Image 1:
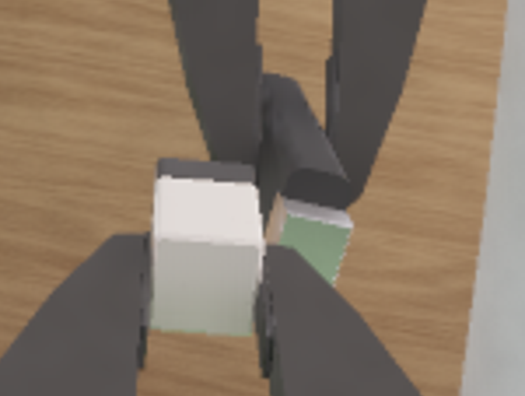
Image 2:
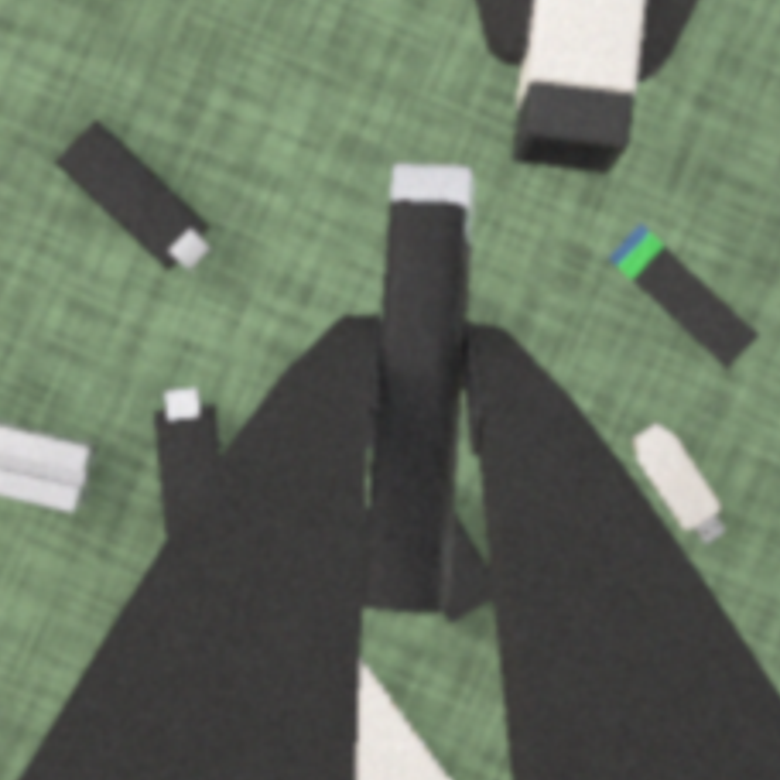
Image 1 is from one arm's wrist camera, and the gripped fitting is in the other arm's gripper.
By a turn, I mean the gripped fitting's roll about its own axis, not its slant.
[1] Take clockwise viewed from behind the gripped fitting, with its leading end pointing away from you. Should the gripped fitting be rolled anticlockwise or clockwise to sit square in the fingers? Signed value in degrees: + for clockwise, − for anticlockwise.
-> 10

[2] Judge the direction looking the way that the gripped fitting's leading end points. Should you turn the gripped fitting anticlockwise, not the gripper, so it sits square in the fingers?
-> no
